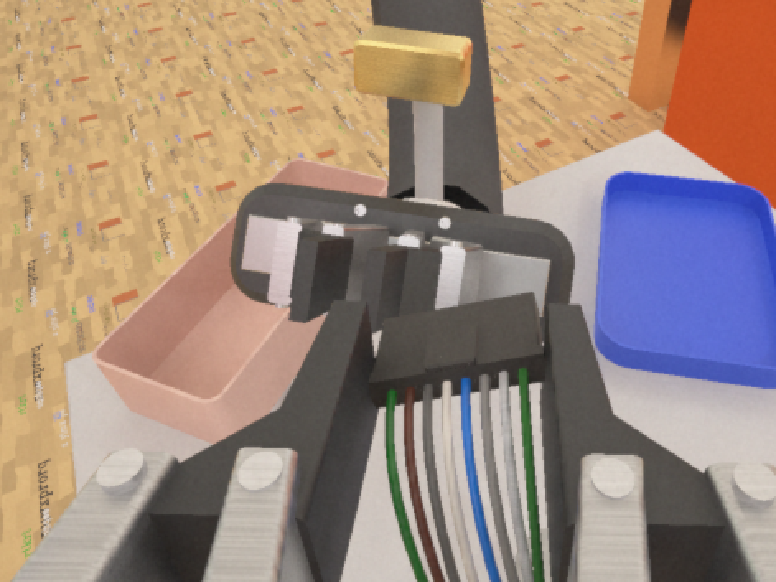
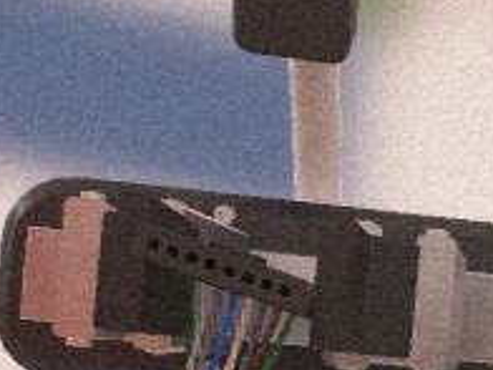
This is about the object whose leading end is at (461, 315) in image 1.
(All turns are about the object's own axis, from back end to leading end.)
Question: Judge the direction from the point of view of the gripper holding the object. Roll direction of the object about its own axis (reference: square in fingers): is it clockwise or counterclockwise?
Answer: Counterclockwise
